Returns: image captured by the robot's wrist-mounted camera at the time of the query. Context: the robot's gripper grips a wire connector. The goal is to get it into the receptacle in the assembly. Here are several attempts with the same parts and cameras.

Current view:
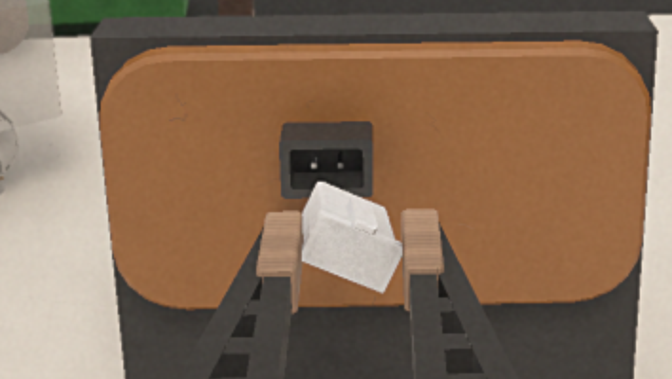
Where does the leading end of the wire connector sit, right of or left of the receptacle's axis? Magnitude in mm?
right, 3 mm
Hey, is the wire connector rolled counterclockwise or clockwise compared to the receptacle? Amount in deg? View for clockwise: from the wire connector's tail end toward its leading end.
clockwise, 26 degrees
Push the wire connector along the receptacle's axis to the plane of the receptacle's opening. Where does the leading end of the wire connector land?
x=345, y=180
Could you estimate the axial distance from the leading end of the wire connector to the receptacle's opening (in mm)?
12 mm

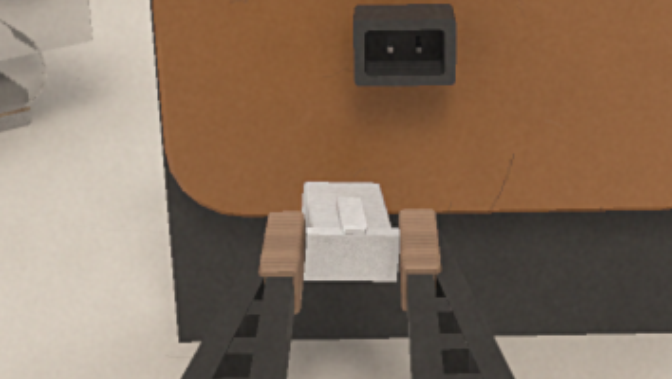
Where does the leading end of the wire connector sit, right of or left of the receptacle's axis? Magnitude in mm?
left, 9 mm
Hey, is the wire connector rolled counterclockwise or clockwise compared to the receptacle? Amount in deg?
clockwise, 6 degrees
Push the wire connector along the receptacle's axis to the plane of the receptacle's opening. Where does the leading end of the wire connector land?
x=340, y=199
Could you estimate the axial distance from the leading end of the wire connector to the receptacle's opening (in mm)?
1 mm

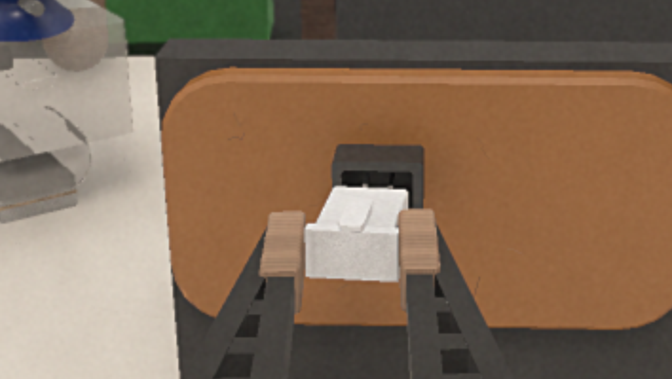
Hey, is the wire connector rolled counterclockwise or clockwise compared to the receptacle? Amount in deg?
0 degrees
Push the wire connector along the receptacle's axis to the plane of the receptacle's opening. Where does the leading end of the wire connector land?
x=377, y=169
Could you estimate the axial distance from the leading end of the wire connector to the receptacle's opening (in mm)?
15 mm

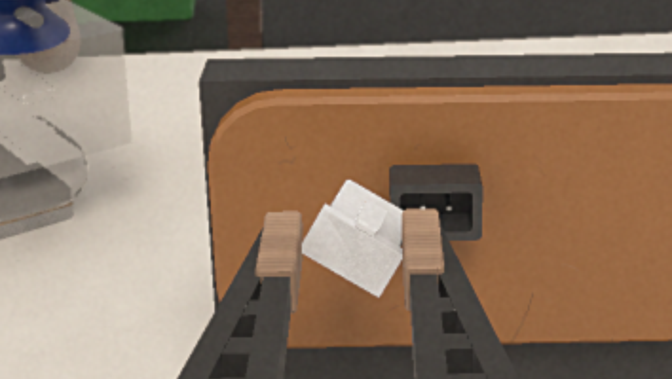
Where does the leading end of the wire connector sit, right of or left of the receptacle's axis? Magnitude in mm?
left, 10 mm
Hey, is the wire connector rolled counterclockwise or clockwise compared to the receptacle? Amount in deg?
clockwise, 29 degrees
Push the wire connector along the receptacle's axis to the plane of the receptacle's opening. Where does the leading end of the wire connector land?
x=370, y=185
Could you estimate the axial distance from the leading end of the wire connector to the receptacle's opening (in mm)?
11 mm

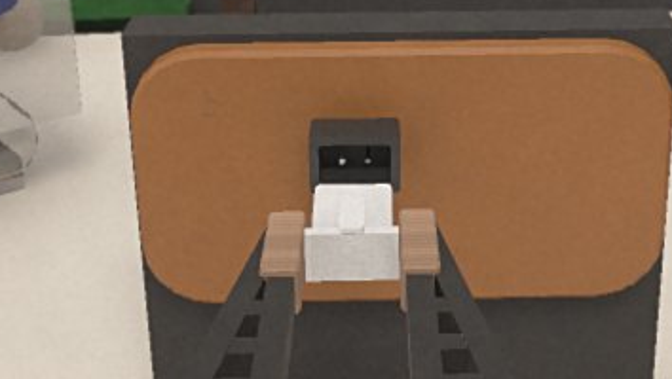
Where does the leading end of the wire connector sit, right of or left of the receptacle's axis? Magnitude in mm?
0 mm
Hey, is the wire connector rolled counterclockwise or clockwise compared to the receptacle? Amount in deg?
0 degrees
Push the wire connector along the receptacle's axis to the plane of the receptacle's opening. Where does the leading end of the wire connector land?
x=354, y=164
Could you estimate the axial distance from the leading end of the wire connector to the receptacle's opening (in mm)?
15 mm

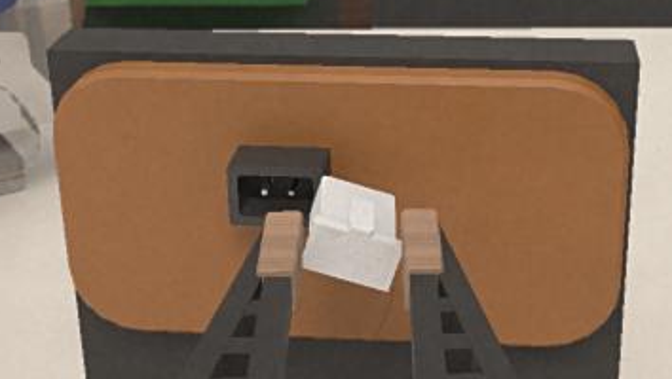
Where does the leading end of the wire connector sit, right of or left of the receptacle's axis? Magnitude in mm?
right, 11 mm
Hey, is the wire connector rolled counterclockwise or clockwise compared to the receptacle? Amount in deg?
clockwise, 19 degrees
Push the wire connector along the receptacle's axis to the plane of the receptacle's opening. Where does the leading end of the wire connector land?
x=353, y=201
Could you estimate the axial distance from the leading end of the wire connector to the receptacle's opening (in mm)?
1 mm
